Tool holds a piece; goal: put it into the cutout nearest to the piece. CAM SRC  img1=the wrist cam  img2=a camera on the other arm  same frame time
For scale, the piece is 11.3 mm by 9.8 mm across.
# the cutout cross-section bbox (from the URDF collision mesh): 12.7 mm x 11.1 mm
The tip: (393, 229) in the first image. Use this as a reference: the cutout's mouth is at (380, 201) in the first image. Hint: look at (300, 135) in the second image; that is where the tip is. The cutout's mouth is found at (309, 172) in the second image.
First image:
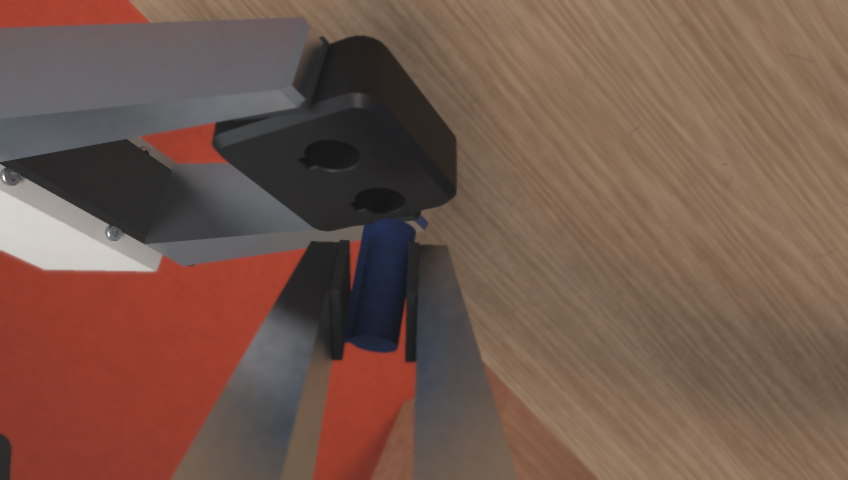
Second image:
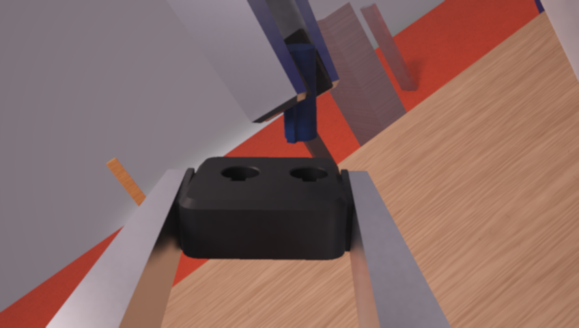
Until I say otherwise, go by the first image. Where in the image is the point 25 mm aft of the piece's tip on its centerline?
(375, 338)
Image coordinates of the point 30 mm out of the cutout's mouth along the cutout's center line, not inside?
(373, 324)
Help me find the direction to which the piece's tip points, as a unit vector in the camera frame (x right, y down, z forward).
[0.13, -0.88, 0.45]
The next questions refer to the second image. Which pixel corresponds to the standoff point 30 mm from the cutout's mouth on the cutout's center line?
(311, 69)
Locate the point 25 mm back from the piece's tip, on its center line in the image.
(297, 51)
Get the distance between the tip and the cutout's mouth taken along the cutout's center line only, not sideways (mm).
9.8 mm
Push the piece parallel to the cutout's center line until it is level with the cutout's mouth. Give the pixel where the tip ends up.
(300, 166)
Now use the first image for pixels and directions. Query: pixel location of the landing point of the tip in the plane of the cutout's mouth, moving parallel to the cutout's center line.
(395, 191)
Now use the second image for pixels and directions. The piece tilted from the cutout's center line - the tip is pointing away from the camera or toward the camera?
away
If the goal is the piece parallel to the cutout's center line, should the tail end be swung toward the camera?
no
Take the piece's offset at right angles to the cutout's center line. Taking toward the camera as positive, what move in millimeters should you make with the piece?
5.2 mm
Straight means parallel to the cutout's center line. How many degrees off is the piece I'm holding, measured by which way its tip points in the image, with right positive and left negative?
3°
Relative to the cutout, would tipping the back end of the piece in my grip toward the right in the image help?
Yes
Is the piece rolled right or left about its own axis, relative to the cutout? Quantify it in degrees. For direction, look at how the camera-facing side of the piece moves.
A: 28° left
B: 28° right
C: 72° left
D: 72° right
A
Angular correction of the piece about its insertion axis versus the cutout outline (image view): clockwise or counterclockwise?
counterclockwise
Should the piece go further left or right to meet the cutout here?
right
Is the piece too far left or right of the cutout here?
left
